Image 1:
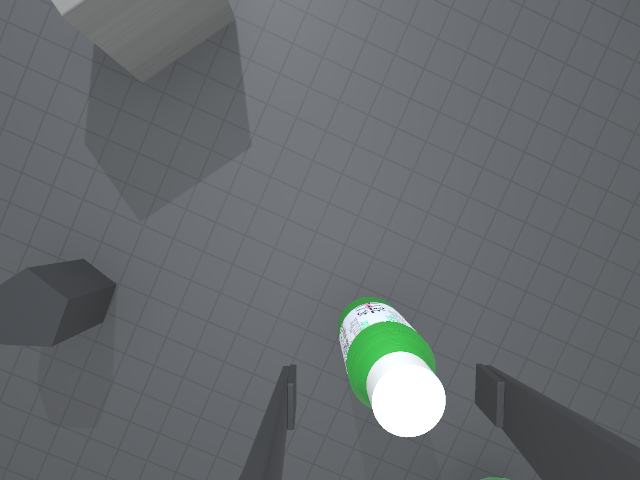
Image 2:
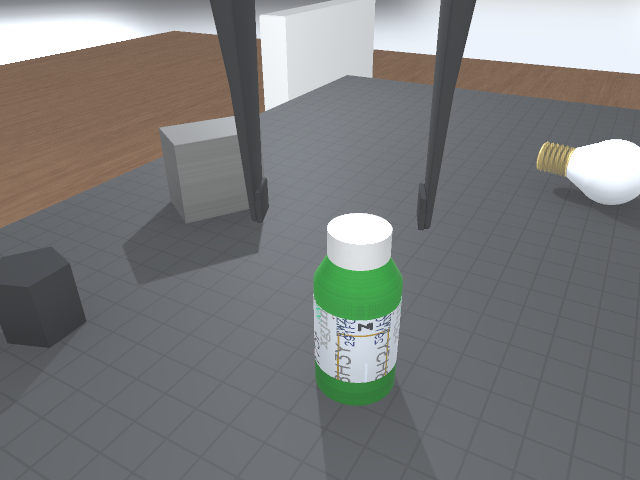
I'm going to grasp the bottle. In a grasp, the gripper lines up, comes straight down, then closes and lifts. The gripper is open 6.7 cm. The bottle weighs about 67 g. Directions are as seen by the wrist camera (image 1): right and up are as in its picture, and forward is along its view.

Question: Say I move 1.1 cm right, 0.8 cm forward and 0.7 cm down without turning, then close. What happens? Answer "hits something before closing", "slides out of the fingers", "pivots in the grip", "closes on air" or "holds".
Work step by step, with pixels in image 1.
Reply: Open fingertips: (325, 394) and (493, 393)
Their height above the table: 7.9 cm
Way in: clear.
The fingers overlap it by 0.7 cm from their tips.
Width at the pads: 2.7 cm
Once gripped, the pads press on it head-on.
Weight: about 67 g
Center of mass: (382, 351), 0.1 cm horizontally from the middle of where it's gripped
The pads can hold that.
Answer: holds
